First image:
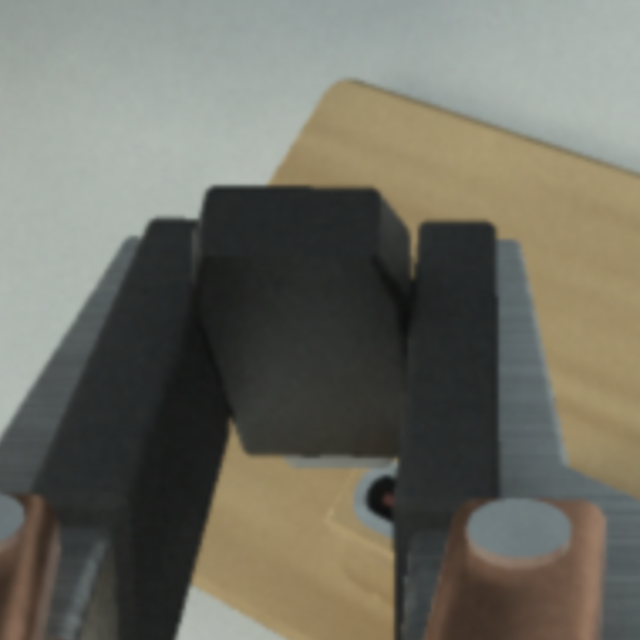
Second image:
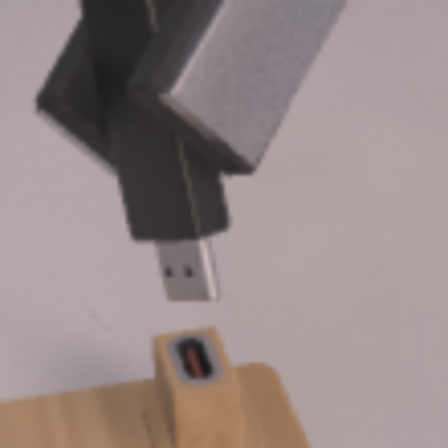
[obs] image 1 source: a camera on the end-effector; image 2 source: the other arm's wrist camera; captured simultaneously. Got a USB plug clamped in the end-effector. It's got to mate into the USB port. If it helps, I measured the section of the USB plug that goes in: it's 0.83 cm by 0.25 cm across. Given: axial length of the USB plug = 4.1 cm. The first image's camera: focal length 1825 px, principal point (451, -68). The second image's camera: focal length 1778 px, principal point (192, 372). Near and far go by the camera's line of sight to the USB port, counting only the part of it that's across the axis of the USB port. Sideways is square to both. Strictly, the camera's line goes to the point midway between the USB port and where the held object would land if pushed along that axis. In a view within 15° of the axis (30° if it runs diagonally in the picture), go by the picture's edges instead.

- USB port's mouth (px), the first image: (414, 510)
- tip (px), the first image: (339, 451)
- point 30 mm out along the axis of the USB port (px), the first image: (236, 339)
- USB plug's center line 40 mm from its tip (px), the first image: (292, 227)
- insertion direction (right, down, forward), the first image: [0.36, 0.59, 0.72]
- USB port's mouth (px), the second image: (194, 358)
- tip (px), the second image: (194, 299)
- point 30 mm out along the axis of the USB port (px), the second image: (177, 109)
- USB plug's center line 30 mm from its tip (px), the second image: (135, 20)
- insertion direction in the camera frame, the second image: [0.06, 0.84, 0.53]
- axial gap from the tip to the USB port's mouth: 9.0 mm
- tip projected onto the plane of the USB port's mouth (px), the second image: (199, 370)
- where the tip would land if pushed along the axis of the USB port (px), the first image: (388, 497)
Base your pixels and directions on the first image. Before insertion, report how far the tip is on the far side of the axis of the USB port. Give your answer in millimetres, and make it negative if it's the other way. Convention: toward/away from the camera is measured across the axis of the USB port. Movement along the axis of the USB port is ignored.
2.5
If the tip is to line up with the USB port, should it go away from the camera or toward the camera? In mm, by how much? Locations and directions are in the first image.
toward, 2.5 mm
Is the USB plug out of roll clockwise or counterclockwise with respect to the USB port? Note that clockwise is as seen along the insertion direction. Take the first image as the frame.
counterclockwise
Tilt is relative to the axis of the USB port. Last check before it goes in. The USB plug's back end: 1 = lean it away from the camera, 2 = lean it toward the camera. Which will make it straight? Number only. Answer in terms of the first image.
1
